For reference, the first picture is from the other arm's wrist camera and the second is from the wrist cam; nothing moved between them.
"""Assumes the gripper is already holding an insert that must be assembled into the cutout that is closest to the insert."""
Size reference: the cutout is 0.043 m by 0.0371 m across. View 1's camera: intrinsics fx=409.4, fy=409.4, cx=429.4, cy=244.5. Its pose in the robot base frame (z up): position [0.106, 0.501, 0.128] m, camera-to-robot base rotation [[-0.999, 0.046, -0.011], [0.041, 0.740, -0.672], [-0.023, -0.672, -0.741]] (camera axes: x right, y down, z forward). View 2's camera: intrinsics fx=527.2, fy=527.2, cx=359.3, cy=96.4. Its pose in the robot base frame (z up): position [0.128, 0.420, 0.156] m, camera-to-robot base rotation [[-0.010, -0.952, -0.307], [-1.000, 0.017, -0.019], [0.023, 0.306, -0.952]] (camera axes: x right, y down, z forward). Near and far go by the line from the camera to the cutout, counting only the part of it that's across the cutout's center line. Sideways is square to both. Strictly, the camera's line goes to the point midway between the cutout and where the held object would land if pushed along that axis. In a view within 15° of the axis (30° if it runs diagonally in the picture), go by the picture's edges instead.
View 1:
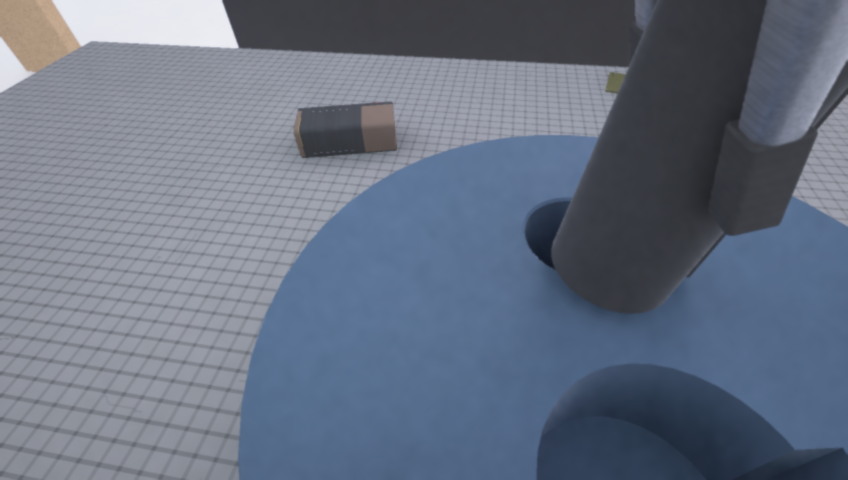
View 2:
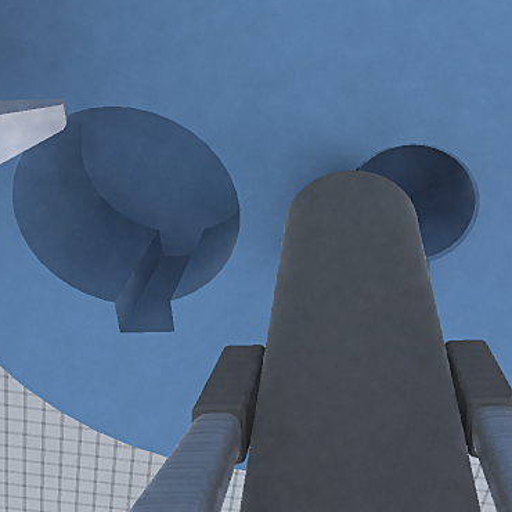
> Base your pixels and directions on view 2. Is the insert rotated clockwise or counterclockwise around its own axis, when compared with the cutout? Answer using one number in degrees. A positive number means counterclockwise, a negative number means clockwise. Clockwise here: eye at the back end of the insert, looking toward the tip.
0.0
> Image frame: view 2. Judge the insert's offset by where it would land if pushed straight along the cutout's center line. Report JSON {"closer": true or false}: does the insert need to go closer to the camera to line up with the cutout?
{"closer": true}
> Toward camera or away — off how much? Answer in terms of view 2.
2.2 mm away from the camera.
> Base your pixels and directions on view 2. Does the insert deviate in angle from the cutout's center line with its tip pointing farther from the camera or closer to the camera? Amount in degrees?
5.6 degrees closer
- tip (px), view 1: (609, 264)
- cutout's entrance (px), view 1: (578, 234)
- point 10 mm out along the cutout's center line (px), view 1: (586, 213)
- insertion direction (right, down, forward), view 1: [0.02, 0.67, 0.74]
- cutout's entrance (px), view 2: (411, 206)
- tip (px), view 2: (351, 227)
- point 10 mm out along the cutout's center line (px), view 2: (415, 225)
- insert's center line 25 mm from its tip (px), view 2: (353, 293)
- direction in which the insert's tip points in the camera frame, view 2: [-0.03, -0.40, 0.92]
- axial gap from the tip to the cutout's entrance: 0.0038 m
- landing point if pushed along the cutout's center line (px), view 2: (351, 219)
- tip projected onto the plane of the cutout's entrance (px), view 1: (606, 271)
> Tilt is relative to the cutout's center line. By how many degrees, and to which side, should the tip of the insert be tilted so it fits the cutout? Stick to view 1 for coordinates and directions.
4.5° to the right
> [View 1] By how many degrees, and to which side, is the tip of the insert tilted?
4.5° to the left
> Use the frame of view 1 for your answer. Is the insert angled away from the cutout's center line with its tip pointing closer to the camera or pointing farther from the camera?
closer
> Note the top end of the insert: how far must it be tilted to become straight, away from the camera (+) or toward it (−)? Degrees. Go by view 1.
-3.4°
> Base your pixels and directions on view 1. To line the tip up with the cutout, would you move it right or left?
left
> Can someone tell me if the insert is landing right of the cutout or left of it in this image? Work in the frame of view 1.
It's landing right of it.
